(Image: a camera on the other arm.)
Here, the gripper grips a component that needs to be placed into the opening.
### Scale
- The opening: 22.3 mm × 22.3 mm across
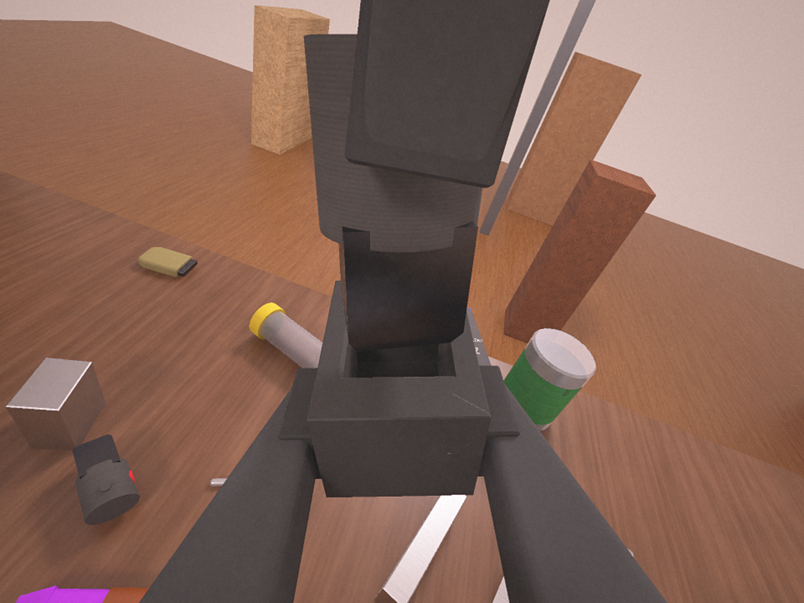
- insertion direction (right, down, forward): [0.00, 0.78, 0.62]
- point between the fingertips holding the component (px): (412,141)
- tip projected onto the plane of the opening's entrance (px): (397,353)
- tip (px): (396,320)
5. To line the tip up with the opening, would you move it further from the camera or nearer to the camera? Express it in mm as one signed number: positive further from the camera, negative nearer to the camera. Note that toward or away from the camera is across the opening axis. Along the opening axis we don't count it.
+5.3
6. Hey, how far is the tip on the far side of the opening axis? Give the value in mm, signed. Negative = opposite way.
-5.3
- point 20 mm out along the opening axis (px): (395,261)
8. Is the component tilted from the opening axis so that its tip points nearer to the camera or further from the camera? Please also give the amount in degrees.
nearer, 7.0 degrees
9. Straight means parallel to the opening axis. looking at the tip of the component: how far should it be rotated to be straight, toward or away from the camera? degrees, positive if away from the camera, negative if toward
+7.0°
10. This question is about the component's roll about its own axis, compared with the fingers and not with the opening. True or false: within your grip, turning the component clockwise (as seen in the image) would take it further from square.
False
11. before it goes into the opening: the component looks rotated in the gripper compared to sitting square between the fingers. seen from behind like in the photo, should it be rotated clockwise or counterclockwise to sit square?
clockwise
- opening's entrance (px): (396,336)
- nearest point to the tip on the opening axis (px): (396,304)
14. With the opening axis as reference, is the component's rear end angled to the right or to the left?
right
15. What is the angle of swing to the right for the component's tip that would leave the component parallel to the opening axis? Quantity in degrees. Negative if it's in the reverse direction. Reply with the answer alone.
+2.0
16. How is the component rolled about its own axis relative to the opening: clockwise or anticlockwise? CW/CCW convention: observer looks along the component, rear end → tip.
anticlockwise
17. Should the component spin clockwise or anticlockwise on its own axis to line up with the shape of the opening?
clockwise
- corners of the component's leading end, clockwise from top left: (349,301), (427,295), (450,342), (357,351)
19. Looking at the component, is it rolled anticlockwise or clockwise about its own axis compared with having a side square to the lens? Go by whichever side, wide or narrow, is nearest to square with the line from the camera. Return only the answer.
anticlockwise
